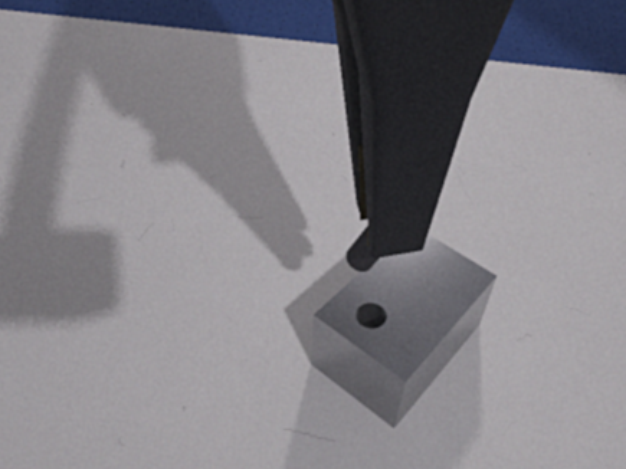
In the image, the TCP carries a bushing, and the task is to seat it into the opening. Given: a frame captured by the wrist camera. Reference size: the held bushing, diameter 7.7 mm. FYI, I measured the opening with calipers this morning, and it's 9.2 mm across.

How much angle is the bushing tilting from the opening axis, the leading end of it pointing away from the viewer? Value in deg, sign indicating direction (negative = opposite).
6
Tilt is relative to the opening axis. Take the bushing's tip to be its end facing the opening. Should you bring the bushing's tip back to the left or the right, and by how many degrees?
The right, 21°
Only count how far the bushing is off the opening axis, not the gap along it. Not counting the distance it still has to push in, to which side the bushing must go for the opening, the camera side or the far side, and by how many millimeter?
To the far side, 1.9 mm.
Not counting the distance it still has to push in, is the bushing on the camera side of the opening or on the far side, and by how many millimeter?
On the camera side, 1.9 mm.
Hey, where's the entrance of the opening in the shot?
(371, 315)
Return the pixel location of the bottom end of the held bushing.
(359, 258)
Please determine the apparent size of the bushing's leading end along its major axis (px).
30 px
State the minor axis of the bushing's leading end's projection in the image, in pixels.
23 px
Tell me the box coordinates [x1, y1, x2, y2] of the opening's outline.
[355, 302, 386, 328]
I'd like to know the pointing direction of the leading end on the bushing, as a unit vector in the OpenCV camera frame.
[-0.43, 0.55, 0.72]
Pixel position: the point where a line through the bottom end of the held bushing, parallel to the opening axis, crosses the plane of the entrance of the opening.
(352, 318)
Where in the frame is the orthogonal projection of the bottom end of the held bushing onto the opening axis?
(380, 256)
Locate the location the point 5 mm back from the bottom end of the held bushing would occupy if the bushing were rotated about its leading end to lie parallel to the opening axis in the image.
(360, 245)
